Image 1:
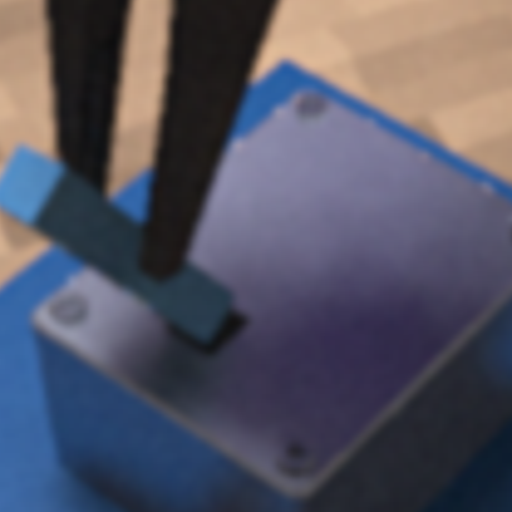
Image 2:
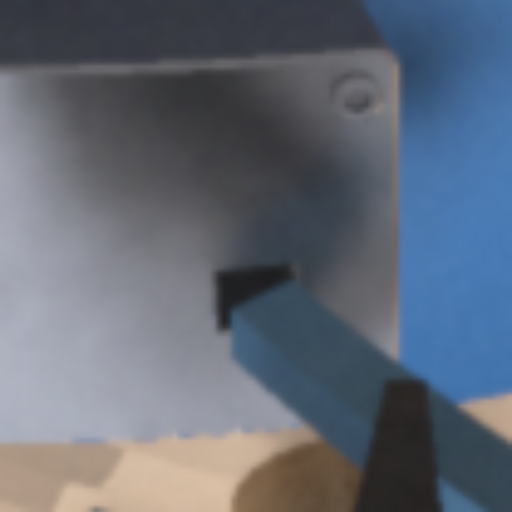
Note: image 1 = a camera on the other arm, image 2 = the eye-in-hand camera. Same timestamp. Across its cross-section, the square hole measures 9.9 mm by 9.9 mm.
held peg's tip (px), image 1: [201, 308]
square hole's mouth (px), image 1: [208, 323]
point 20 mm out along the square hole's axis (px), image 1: [202, 239]
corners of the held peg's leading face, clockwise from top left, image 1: [195, 272], [236, 295], [207, 344], [166, 320]
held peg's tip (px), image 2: [262, 320]
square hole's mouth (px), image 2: [256, 299]
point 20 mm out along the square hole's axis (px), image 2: [282, 398]
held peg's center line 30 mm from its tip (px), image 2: [436, 458]
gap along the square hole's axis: 3 mm
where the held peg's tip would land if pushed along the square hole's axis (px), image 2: [258, 305]
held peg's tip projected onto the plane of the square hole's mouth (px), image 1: [202, 320]

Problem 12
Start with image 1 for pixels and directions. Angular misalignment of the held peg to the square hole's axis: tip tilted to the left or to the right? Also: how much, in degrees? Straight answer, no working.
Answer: right, 27°

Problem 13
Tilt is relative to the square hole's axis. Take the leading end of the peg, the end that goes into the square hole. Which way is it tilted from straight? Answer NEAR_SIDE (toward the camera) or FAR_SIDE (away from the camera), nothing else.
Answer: FAR_SIDE

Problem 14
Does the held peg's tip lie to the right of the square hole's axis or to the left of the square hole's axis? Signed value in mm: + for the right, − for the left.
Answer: -1

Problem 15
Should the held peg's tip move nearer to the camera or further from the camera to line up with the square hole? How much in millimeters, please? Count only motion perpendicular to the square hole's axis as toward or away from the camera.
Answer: nearer, 1 mm
